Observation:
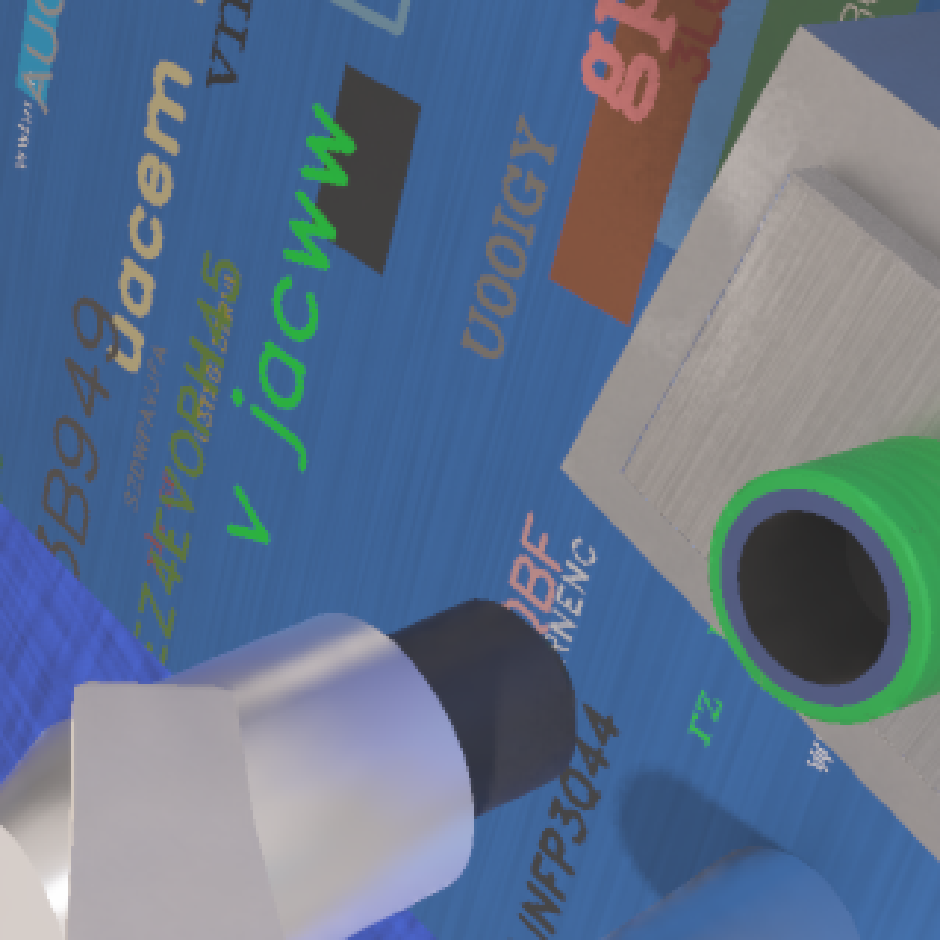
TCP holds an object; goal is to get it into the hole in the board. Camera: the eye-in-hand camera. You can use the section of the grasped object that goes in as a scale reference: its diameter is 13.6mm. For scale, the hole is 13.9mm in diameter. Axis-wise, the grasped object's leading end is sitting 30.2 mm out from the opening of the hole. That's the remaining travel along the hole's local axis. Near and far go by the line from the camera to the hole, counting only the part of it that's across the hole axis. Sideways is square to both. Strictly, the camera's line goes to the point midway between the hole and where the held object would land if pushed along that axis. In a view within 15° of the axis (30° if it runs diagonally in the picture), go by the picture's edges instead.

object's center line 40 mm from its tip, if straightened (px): [59, 838]
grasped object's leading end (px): [527, 681]
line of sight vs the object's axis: 54°
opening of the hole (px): [810, 597]
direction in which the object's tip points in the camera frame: [0.85, -0.25, 0.46]
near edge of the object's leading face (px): [566, 668]
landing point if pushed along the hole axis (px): [798, 589]

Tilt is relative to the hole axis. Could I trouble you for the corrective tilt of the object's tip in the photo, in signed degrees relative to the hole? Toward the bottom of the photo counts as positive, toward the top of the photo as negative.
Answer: +5°

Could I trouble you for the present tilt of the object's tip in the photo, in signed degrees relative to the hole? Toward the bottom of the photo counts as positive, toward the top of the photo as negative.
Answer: -5°

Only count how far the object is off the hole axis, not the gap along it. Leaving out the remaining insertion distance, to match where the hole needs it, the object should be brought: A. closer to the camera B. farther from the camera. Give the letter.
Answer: A

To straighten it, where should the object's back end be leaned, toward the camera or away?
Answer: It should be leaned toward the camera.

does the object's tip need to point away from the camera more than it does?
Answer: yes
